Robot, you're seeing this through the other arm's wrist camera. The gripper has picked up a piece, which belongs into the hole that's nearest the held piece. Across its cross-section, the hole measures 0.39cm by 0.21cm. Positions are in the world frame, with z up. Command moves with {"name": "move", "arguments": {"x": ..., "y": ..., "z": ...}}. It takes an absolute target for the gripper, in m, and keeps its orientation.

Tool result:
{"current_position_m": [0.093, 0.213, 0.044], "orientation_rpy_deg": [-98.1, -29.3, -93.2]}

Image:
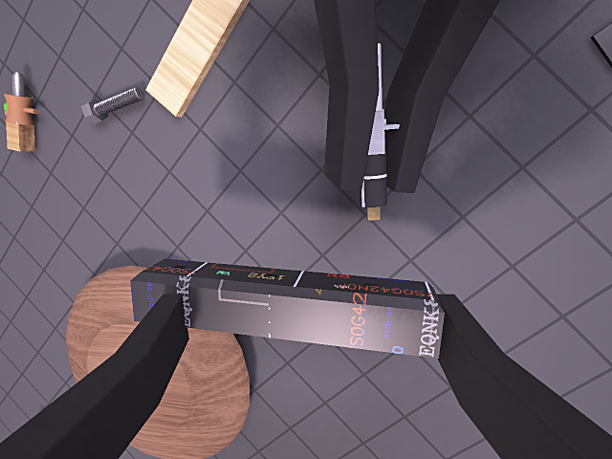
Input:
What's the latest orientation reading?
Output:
[-98.1, -29.3, -93.2]
